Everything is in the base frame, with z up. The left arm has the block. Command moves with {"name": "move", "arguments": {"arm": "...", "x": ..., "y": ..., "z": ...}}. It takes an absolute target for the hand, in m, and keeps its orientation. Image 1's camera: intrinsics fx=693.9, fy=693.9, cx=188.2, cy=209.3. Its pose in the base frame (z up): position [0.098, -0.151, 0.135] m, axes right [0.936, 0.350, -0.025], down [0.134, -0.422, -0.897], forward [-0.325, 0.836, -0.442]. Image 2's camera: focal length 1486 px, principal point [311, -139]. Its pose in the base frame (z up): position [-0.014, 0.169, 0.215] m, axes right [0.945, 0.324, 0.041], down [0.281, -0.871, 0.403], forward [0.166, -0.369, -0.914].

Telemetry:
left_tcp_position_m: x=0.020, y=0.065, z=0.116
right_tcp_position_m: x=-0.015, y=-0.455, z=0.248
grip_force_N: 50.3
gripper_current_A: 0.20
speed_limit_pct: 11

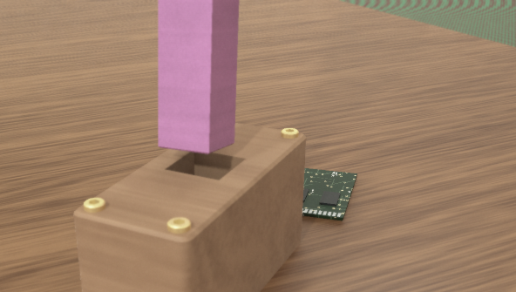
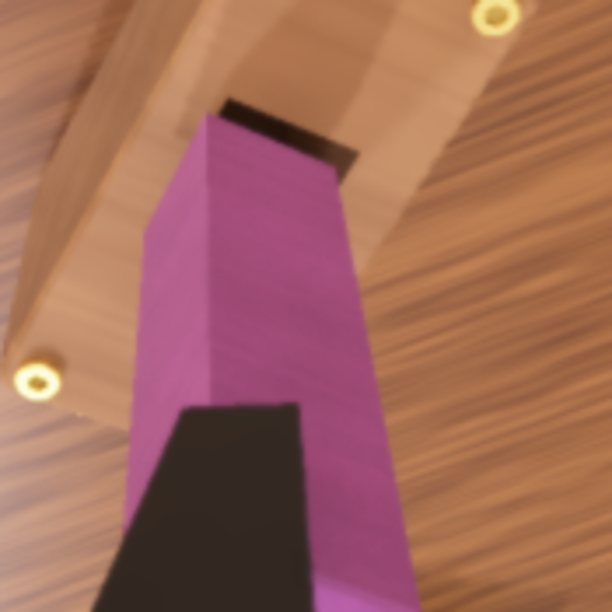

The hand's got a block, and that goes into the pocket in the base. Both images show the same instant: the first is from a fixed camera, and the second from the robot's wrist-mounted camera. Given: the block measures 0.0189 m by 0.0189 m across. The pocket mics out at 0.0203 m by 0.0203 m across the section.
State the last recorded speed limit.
11%

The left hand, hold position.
{"name": "move", "arguments": {"arm": "left", "x": 0.020, "y": 0.065, "z": 0.116}}
